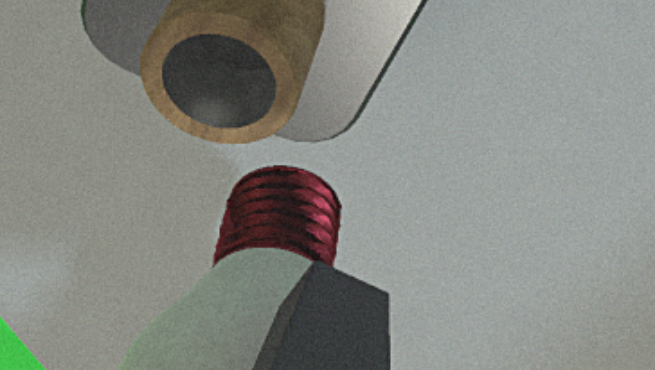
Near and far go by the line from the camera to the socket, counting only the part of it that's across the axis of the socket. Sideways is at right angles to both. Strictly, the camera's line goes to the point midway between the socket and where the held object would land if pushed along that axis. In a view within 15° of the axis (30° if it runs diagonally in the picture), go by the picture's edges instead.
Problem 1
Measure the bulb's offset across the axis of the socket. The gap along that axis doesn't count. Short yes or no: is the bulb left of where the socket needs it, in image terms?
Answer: No

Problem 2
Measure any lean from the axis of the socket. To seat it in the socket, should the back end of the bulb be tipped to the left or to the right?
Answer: left

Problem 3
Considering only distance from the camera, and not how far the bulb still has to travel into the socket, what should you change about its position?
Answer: Move it closer to the camera

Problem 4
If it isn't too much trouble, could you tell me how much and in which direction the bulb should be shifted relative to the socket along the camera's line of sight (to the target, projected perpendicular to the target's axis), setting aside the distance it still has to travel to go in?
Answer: 2.5 mm toward the camera

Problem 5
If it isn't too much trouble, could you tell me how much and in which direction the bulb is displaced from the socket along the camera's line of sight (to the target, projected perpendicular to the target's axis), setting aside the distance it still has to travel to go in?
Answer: 2.5 mm away from the camera
